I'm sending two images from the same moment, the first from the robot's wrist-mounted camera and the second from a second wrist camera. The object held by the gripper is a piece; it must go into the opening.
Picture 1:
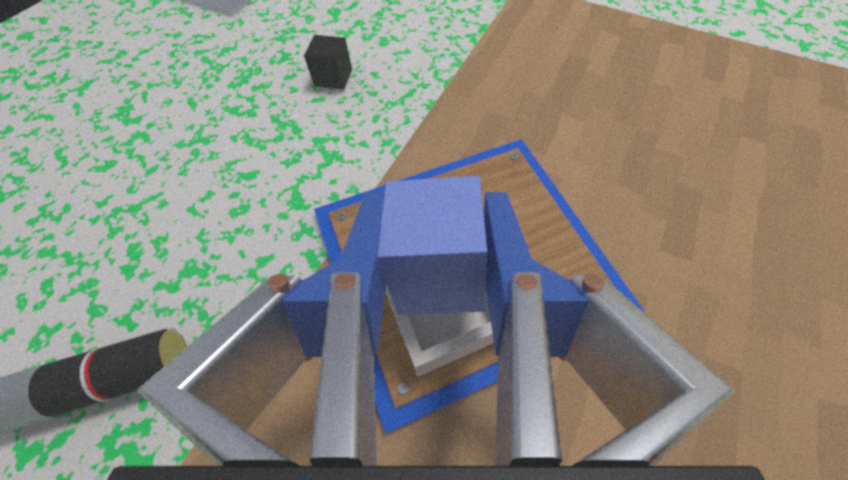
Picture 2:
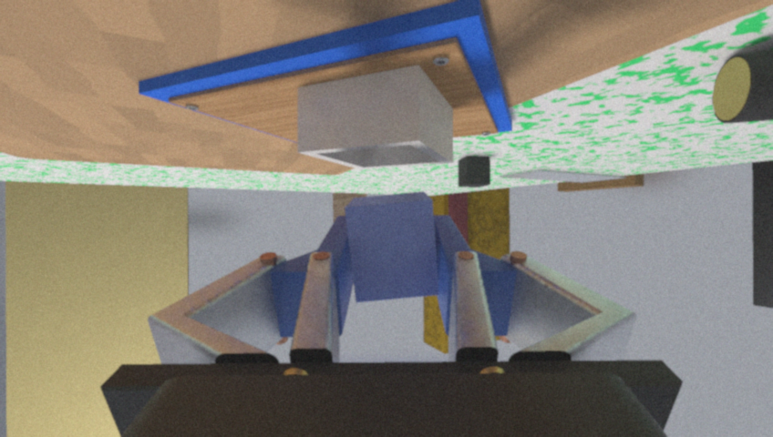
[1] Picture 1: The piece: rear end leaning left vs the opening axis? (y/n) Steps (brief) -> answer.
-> Leading end at (441, 276)
30 mm back along its center line: (433, 221)
If it were straight, that would be at (442, 235)
The difference has a component of 9.9 px left
At about 3.44 px/mm, that's 9.9 / 3.44 = 2.9 mm
Its rear end leans asin(2.9 / 30) = 6° that way, so its leading end points right
So: yes
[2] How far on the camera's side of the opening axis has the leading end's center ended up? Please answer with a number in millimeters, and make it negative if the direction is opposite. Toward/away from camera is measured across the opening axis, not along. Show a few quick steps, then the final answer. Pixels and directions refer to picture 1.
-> Picture 1: leading end at (441, 276), opening at (446, 292)
Picture 2: leading end at (388, 198), opening at (382, 158)
Let g be the gap along the axis, d the offset away from picture 1's camera, and s the offset to the right in picture 1
s ≈ -2.1 mm
In picture 1 it looks 5.4 mm out along the axis: 0.35 g + 0.94 d + 0.02 s = 5.4
In picture 2 it looks 14.8 mm out along the axis: 0.98 g + 0.17 d = 14.8
Solving: g = 15.1 mm, d = 0.2 mm
So: -0.2
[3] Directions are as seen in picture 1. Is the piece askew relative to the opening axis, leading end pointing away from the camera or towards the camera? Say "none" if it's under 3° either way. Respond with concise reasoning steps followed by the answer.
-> Leading end at (441, 276)
30 mm back along its center line: (433, 221)
If it were straight, that would be at (442, 235)
The difference has a component of 14.8 px away from the camera
At about 2.98 px/mm, that's 14.8 / 2.98 = 5.0 mm
Its rear end leans asin(5.0 / 30) = 10° that way, so its leading end points towards the camera
So: towards
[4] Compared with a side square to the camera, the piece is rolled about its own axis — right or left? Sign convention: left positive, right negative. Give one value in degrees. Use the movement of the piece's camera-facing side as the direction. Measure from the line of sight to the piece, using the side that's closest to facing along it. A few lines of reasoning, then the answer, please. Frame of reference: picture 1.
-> Across its leading end, its midline runs from (400, 278) to (482, 274)
Square to the camera, that would run from (400, 282) to (481, 270)
So it's rolled about 7° left
So: 7
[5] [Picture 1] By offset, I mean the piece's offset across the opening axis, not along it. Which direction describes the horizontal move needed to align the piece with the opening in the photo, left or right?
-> Right
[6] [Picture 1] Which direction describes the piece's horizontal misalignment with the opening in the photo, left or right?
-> Left
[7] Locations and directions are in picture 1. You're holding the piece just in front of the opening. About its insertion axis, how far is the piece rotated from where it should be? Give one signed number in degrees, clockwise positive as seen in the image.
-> +23°
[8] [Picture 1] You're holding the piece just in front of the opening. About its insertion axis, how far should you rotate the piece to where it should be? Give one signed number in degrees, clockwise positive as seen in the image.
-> -23°
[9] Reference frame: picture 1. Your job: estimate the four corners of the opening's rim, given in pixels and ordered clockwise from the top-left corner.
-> (389, 270), (467, 240), (506, 314), (421, 351)
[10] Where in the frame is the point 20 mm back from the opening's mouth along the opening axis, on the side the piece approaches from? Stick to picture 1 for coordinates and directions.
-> (447, 271)
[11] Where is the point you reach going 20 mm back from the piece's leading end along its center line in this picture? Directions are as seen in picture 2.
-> (393, 250)
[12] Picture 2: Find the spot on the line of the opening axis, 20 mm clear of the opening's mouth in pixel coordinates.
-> (383, 211)
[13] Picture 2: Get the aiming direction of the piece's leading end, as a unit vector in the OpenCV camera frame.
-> [-0.09, -0.98, -0.17]
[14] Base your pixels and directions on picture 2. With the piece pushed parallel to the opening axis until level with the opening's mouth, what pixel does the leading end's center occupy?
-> (388, 158)
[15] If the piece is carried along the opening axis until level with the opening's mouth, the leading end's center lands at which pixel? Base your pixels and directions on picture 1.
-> (440, 291)
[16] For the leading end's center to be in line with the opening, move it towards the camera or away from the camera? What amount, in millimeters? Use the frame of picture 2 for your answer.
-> 0.2 mm towards
